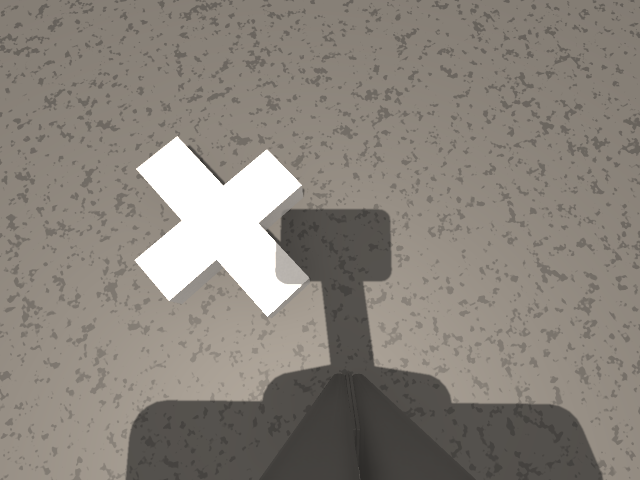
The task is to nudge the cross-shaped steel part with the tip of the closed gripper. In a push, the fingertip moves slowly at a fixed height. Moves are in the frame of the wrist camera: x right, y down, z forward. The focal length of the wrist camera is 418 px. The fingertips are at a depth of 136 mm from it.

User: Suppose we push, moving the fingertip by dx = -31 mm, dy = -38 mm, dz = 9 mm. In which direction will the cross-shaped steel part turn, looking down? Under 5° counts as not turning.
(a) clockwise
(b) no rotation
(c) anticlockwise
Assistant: b

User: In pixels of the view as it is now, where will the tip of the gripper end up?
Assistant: (256, 267)

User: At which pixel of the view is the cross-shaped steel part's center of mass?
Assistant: (224, 226)

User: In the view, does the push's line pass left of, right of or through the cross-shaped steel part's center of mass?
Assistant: Through it
